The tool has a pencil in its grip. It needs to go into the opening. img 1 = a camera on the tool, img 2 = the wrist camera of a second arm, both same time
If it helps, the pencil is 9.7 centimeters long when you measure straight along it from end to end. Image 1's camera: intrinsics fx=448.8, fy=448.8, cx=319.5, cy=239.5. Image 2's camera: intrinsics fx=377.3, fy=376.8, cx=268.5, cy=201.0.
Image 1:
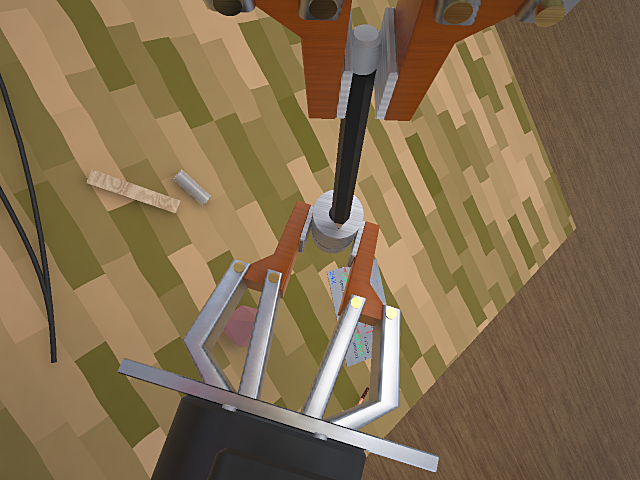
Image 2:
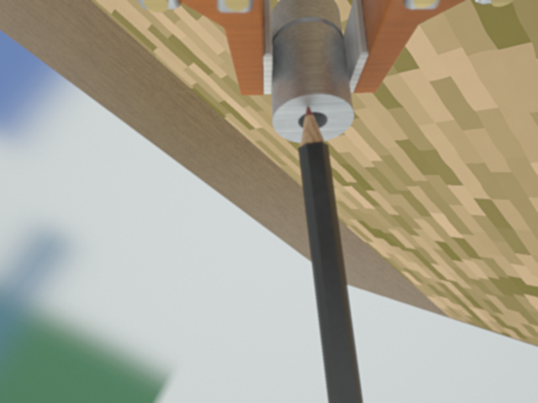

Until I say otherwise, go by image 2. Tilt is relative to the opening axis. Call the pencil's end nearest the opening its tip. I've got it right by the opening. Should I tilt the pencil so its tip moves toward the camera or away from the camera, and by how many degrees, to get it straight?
Tip away from the camera, 13°
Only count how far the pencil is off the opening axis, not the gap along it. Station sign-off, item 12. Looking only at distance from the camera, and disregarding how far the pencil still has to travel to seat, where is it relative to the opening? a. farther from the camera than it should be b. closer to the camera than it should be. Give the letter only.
b
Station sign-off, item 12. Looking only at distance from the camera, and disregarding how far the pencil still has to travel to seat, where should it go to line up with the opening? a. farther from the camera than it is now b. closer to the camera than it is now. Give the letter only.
a
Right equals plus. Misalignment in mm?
-1 mm
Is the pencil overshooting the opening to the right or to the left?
left
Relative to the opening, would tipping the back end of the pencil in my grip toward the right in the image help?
No
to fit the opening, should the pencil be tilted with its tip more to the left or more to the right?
right
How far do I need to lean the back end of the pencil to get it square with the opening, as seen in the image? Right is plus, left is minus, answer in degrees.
-3°
